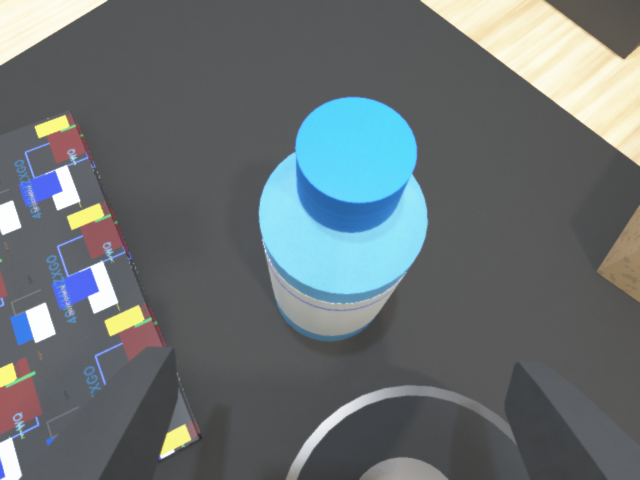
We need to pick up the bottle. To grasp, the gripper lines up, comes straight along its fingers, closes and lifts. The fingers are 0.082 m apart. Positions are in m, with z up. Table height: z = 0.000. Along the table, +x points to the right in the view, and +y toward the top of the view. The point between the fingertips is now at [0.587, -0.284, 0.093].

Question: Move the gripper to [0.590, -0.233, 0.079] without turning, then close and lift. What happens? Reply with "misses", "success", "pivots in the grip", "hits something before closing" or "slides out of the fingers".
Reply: success

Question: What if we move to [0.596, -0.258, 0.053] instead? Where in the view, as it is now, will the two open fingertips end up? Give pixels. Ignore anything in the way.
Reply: [240, 304] and [477, 314]

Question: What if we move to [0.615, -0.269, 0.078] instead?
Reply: [291, 324] and [573, 335]

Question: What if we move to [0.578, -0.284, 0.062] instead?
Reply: [172, 381] and [440, 391]
